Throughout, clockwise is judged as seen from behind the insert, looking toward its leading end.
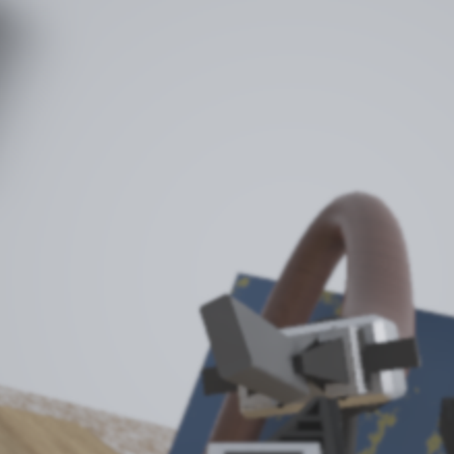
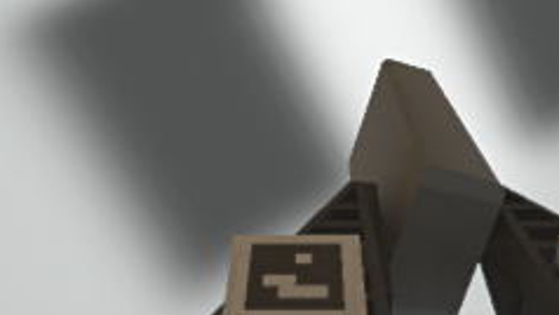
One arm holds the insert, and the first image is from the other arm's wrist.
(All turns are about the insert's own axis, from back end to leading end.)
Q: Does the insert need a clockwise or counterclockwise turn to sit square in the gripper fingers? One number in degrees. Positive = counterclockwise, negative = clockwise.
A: 17
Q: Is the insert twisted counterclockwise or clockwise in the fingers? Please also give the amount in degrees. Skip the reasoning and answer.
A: Clockwise, 17°
